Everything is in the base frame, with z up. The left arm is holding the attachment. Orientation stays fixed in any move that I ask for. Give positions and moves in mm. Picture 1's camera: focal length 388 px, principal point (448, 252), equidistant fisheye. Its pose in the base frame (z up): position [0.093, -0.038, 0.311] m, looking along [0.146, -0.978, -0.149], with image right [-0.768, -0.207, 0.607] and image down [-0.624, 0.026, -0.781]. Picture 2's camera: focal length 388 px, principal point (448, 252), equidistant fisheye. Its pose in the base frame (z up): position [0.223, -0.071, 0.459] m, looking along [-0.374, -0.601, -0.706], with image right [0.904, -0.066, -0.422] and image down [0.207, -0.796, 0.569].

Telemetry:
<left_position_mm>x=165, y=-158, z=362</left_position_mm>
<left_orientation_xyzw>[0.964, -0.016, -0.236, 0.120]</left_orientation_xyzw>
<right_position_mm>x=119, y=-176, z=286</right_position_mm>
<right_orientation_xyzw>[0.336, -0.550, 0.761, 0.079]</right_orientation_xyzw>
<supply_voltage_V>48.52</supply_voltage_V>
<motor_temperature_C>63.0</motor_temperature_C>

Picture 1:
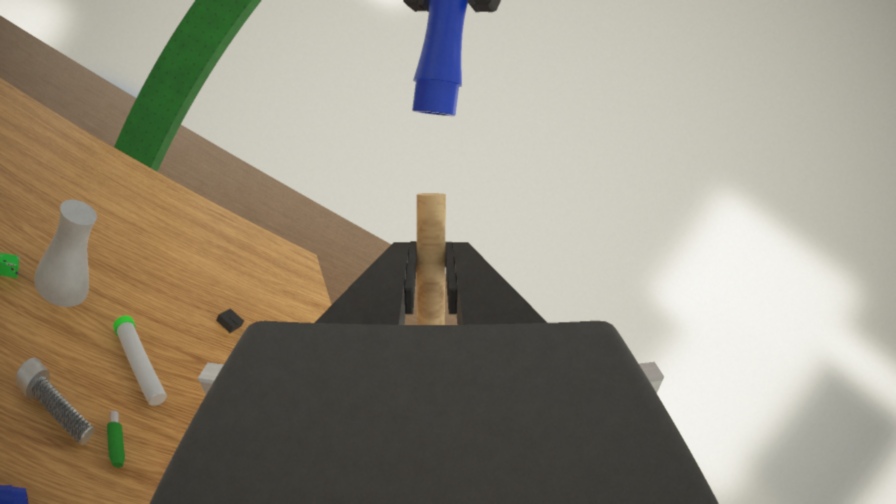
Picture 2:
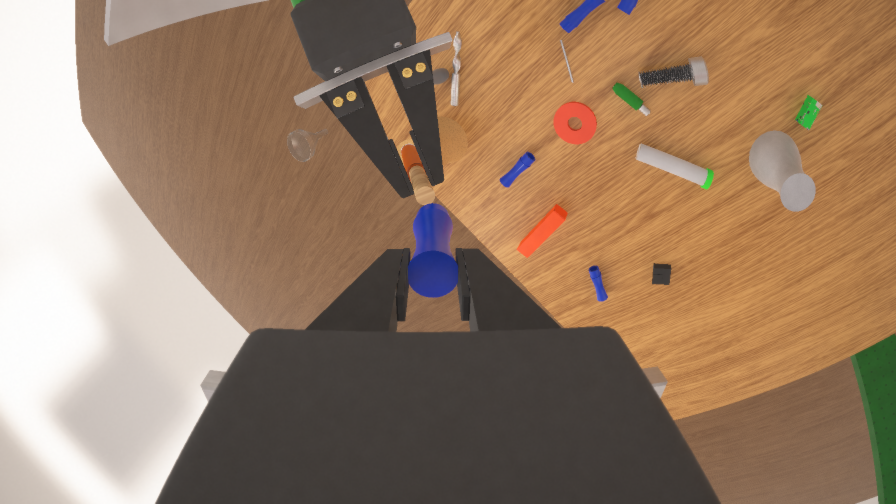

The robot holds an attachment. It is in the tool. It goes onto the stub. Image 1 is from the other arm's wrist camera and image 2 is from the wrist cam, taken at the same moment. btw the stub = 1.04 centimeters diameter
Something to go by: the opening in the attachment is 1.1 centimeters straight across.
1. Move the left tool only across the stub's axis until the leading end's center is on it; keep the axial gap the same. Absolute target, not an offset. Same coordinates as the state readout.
x=165, y=-155, z=362
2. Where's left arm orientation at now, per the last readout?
[0.964, -0.016, -0.236, 0.120]
